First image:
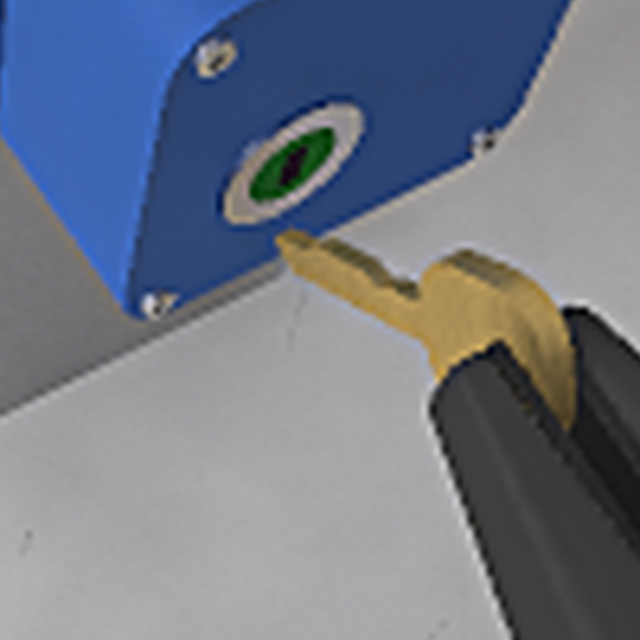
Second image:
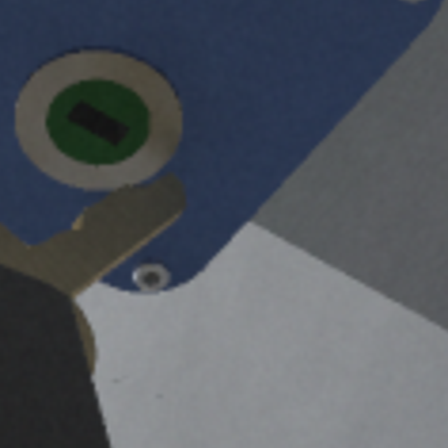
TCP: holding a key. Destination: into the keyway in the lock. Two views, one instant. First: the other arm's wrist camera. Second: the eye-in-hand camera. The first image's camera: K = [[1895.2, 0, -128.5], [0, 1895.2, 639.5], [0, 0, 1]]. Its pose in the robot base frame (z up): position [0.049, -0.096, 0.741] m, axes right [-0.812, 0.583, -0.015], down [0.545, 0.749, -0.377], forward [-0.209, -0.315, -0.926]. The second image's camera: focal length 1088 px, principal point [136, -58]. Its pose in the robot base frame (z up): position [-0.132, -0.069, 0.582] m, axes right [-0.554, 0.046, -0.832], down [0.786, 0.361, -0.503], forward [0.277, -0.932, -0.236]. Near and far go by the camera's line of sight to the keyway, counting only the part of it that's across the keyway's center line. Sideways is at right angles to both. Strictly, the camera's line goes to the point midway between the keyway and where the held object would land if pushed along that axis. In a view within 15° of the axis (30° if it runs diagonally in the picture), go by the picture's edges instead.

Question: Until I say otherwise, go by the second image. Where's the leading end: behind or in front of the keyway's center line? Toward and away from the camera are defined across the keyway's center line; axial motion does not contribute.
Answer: behind
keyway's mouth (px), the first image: [292, 166]
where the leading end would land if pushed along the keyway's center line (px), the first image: [271, 220]
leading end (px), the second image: [171, 185]
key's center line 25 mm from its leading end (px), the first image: [406, 302]
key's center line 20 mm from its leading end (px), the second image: [89, 242]
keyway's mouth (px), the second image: [98, 123]
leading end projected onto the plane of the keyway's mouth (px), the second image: [171, 169]
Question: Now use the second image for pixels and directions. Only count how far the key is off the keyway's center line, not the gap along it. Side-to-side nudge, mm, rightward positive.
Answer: -9.1 mm
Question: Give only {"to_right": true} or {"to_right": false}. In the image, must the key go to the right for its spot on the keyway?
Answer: {"to_right": false}
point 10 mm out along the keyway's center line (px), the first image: [337, 224]
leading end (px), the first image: [285, 238]
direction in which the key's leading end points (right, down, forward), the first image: [-0.41, -0.47, 0.78]
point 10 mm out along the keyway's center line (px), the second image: [93, 176]
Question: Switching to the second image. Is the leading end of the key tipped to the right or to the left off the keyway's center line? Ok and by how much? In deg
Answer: right, 27 degrees
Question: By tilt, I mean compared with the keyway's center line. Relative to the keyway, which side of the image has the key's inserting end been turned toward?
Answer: Right
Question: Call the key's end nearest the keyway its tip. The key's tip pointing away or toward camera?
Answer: away
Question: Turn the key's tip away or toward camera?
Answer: toward
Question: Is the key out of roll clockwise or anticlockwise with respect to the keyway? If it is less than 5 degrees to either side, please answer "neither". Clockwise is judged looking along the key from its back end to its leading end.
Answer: neither
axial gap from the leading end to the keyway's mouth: 3.2 mm
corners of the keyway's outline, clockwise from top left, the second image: [79, 99], [131, 128], [116, 146], [65, 117]
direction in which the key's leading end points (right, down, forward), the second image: [0.46, -0.10, 0.88]
